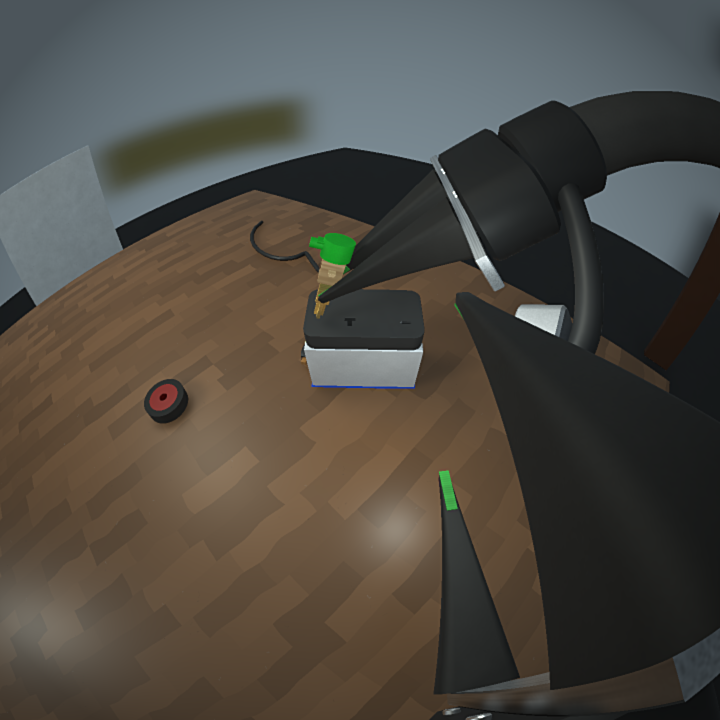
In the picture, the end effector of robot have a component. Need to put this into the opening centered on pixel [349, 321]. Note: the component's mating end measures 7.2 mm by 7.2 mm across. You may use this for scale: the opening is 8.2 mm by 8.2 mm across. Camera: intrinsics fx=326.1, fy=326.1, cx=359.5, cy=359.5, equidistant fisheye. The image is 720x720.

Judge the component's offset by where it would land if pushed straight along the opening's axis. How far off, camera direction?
4.2 mm too far from the camera.

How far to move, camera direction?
4.2 mm toward the camera.

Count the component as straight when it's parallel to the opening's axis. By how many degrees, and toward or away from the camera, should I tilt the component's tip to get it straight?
5 degrees, away from the camera.

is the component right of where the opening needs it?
no

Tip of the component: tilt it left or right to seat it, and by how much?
Right by 18°
